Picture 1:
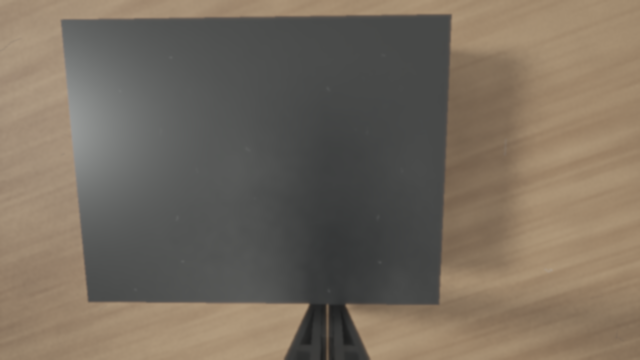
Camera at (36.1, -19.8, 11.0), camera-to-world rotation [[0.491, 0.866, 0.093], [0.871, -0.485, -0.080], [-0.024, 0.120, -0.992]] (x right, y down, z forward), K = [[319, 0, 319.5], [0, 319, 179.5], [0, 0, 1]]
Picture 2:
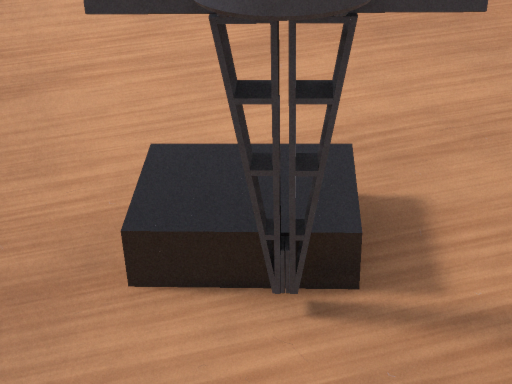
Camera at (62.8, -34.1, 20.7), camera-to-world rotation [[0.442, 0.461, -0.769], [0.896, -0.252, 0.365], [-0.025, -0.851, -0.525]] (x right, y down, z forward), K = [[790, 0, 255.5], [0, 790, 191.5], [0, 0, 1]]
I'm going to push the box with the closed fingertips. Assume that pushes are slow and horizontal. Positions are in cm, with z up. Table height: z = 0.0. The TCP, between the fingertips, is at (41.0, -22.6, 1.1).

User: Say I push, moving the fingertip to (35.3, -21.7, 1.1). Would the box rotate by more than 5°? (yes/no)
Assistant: no
